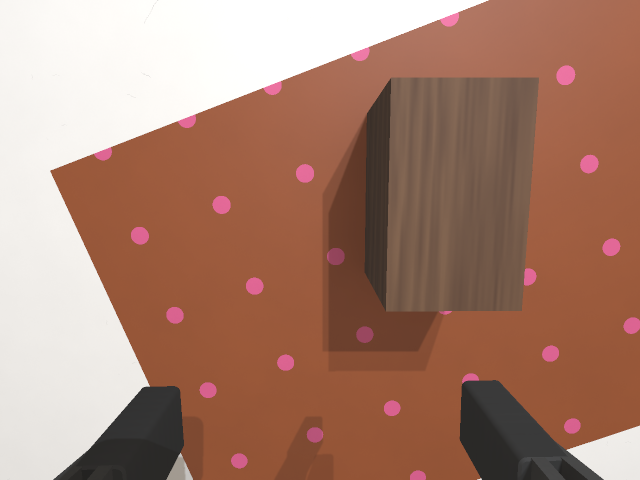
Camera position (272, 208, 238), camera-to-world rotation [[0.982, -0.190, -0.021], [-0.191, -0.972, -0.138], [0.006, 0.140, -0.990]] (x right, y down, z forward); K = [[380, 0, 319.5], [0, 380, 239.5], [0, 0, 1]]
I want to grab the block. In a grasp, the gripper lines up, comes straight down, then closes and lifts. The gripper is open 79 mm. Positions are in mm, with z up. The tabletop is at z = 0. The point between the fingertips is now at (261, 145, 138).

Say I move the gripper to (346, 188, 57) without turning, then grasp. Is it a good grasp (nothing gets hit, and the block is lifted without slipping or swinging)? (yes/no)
no
